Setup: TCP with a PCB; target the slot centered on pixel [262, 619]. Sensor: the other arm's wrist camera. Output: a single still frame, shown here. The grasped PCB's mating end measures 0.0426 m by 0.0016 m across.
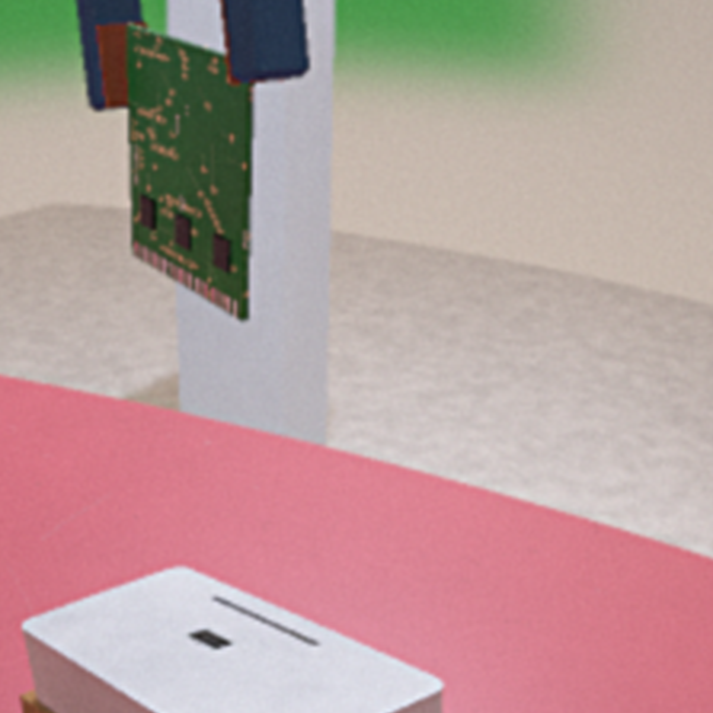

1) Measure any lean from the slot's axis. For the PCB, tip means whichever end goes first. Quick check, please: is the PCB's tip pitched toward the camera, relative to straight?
No
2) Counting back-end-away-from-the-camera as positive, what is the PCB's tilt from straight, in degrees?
-19 degrees
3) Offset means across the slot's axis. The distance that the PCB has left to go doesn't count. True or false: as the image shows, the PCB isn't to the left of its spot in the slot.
False
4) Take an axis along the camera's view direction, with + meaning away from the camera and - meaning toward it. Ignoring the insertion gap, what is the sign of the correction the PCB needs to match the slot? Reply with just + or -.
+
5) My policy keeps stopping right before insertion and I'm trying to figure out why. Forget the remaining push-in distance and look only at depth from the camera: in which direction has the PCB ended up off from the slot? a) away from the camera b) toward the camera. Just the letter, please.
b
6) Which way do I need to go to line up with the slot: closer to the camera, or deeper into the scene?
Deeper into the scene.
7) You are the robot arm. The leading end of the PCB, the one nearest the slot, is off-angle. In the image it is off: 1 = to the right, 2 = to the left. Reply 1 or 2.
2
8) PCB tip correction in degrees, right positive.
6
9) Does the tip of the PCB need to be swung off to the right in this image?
Yes.
